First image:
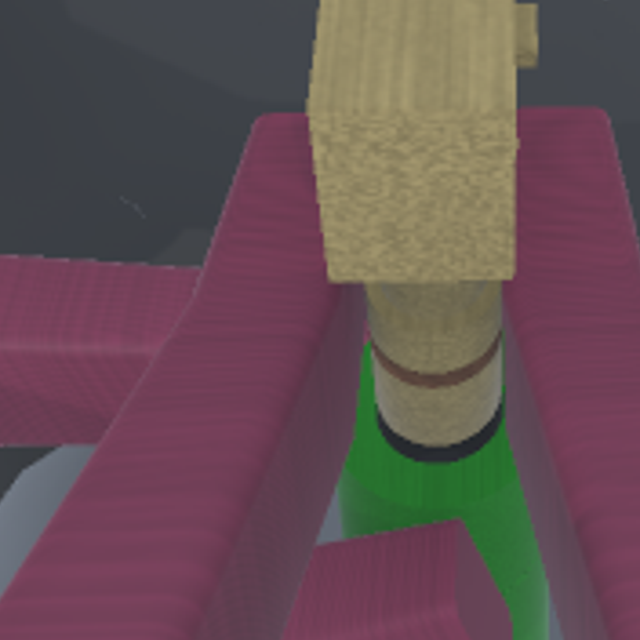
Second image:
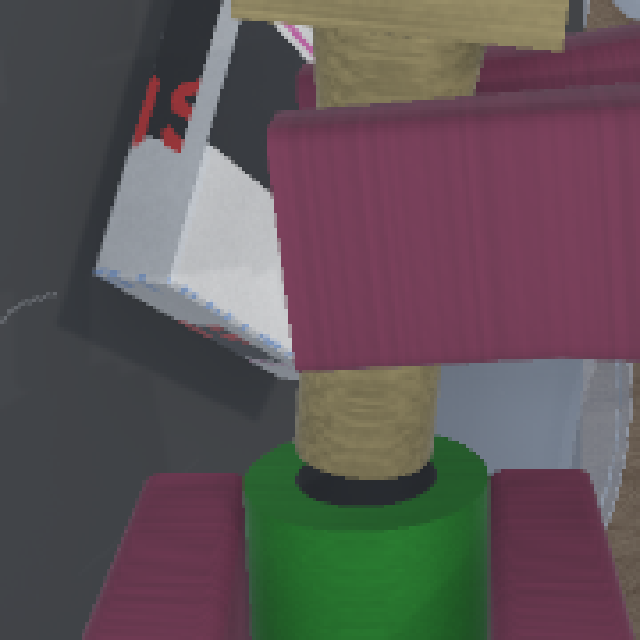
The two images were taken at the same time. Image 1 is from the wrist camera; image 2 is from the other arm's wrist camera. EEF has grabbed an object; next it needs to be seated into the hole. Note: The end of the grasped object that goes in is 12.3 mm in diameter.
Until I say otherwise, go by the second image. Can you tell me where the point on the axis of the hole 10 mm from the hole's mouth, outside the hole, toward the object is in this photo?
[363, 370]

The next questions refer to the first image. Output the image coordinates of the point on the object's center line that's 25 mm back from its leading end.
[432, 237]

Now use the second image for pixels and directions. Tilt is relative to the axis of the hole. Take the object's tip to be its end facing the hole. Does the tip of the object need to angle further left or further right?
Further right

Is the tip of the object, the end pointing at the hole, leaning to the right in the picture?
No

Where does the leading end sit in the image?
[363, 451]

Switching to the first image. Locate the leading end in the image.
[439, 389]

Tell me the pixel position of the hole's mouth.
[440, 406]

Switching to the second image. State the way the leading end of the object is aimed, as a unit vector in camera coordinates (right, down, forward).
[-0.10, 0.96, 0.27]

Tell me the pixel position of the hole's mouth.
[366, 475]

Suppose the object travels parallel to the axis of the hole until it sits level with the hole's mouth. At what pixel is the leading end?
[363, 476]

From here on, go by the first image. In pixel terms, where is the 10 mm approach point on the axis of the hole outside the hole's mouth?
[436, 341]

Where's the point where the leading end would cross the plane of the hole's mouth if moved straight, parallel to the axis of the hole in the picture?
[439, 403]

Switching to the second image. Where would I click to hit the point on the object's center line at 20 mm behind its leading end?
[382, 234]

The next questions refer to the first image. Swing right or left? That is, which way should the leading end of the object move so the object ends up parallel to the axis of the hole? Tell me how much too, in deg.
0 degrees
